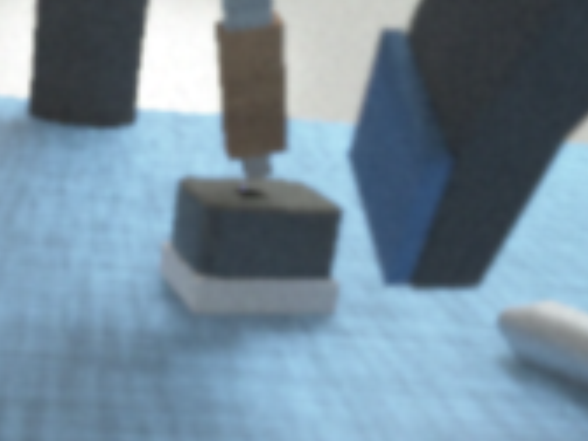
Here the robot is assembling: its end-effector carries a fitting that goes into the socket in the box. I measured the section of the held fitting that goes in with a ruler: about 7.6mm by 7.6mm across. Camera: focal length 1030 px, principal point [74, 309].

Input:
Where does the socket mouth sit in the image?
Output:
[251, 193]

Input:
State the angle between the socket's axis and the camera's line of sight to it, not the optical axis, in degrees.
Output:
77 degrees

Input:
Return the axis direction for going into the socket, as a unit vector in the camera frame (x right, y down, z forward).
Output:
[-0.08, 0.93, 0.35]

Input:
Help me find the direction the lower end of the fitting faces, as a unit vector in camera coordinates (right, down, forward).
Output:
[0.15, 0.80, 0.58]

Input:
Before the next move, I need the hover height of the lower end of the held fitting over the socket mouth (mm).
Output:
5.5 mm

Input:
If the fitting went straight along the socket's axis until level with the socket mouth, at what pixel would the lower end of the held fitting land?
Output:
[253, 191]

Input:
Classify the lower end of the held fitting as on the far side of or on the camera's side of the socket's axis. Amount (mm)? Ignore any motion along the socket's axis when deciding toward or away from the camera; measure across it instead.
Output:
Can't tell exactly from this view: probably between 4.0 mm to the camera's side and 14.0 mm to the far side. I'd look again from closer, or from another side.

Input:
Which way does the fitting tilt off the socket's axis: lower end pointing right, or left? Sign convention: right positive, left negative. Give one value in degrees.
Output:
+10

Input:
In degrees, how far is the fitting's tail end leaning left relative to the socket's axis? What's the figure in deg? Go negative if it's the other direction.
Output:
+10

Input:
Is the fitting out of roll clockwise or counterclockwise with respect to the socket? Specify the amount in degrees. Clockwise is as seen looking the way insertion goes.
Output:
Hard to tell from this view: somewhere between 28 degrees clockwise and 32 degrees counterclockwise. A closer look or another angle would help.

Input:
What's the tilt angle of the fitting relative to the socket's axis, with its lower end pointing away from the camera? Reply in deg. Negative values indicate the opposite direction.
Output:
+18

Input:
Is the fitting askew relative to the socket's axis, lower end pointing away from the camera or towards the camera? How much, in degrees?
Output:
away, 18 degrees
